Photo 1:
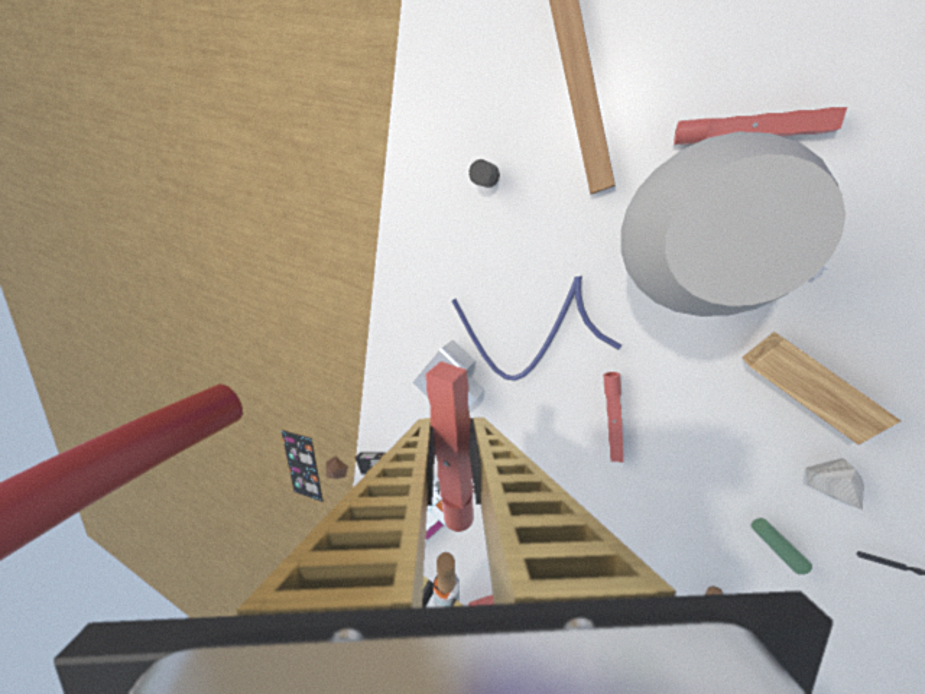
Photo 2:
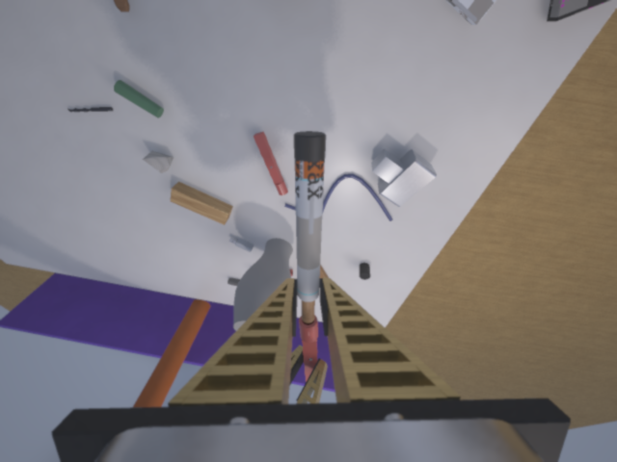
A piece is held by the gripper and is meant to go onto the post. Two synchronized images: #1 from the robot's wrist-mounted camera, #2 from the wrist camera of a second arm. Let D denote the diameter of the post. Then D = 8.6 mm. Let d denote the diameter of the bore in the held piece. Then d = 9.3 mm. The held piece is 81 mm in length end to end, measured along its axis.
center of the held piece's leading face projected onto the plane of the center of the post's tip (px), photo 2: (308, 303)
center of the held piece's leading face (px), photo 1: (459, 517)
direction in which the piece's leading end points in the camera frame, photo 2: [-0.04, -0.87, -0.50]
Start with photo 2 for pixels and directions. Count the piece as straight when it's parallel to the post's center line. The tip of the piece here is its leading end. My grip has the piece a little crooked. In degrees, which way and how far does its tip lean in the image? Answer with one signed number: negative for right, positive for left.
3°
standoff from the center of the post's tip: 0.017 m
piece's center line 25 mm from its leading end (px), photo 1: (455, 481)
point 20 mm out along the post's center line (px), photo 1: (444, 537)
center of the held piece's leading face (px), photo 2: (308, 319)
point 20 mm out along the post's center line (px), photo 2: (307, 336)
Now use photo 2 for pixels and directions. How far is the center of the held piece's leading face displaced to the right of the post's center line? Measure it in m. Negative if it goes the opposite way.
0.000
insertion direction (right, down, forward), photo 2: [0.01, -0.86, -0.51]
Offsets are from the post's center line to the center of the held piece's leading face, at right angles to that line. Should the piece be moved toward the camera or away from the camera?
toward the camera
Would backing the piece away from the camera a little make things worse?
Yes
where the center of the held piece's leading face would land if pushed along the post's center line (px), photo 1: (459, 538)
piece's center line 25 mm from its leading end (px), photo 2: (309, 341)
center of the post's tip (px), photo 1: (445, 561)
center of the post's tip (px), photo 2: (308, 317)
